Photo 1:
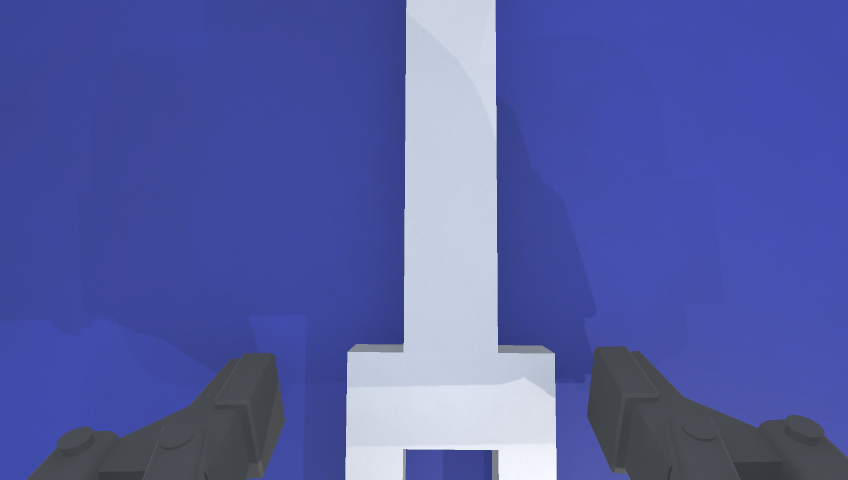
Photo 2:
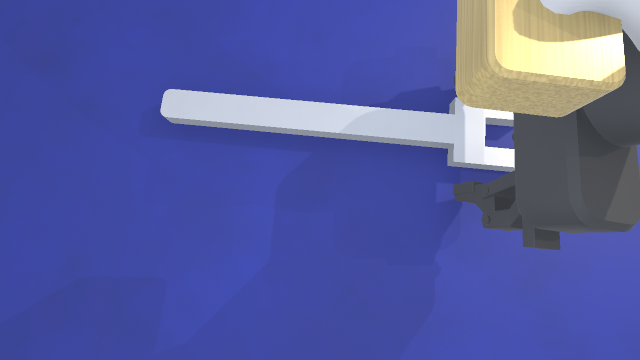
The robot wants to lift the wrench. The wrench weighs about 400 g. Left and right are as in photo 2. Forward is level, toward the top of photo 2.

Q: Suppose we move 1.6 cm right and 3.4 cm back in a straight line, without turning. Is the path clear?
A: No
